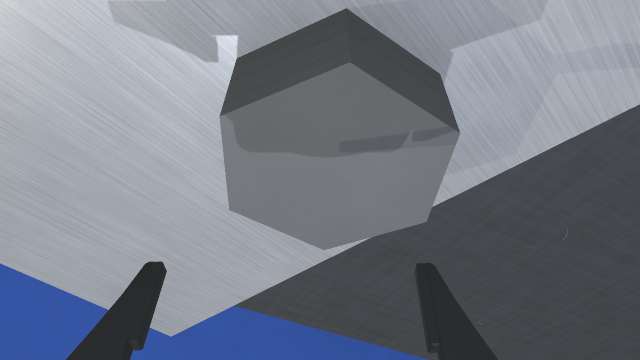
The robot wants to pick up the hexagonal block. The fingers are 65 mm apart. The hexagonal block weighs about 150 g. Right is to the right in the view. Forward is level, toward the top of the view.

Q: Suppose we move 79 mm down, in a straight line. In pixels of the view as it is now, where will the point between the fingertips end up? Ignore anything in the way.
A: [302, 94]

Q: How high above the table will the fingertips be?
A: -3 mm

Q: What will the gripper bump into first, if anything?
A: The hexagonal block

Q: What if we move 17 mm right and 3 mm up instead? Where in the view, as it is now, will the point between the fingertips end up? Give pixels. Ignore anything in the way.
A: [356, 276]
